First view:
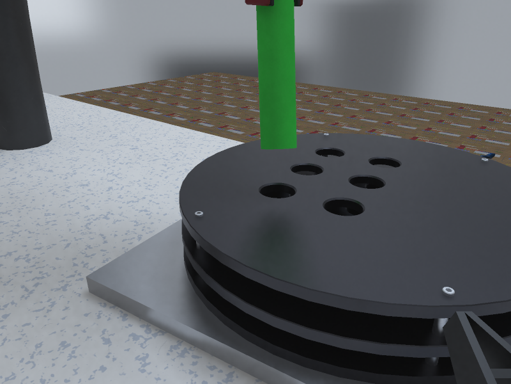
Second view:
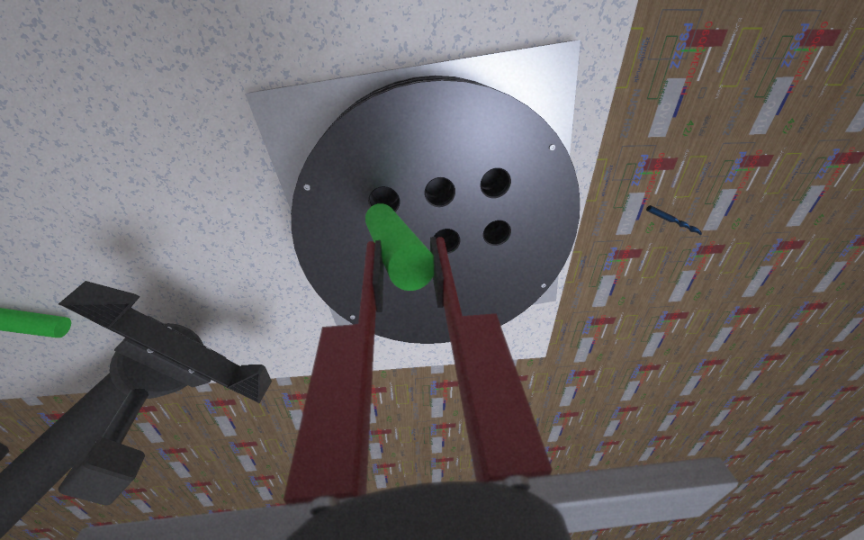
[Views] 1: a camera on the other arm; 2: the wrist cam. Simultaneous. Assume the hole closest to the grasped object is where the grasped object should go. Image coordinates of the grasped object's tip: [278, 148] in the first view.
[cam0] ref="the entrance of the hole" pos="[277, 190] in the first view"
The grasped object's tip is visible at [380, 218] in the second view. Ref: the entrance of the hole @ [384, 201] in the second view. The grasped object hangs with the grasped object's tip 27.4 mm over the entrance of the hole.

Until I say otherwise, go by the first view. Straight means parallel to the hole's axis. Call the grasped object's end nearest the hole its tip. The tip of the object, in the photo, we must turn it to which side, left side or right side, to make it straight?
left
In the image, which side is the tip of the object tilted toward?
Right
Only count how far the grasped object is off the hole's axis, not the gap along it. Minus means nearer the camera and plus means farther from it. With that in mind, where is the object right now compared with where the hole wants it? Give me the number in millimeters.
-2.4 mm
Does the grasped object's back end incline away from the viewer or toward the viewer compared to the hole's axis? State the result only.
away
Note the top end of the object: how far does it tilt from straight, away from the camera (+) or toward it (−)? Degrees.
15°
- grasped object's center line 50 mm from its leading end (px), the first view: [276, 58]
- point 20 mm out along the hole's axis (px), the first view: [278, 159]
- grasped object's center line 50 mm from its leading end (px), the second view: [393, 238]
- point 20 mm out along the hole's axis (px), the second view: [383, 212]
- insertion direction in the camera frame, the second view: [-0.10, -0.55, 0.83]
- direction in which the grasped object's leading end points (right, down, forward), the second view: [-0.28, -0.35, 0.89]
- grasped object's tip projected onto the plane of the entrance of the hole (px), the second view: [381, 203]
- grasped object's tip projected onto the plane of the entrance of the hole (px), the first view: [277, 191]
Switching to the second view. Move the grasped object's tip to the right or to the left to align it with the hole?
right
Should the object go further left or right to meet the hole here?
right
